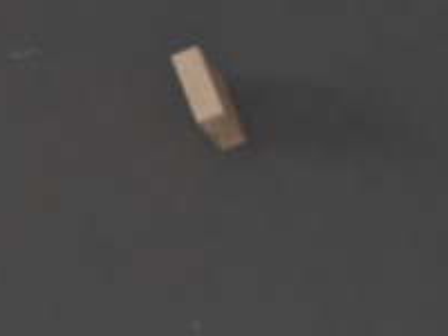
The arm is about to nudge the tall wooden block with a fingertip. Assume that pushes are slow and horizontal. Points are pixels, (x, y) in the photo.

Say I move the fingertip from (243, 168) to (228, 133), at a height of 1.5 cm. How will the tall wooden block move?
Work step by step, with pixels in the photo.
In the photo, it goes mostly up.
The center of mass is at (210, 100). Projected to the push's height, it's at (217, 108).
The push's line passes through the center of mass.
Pushing up, through the center of mass, slides it with almost no turn.
Answer: It slides along with almost no turn.
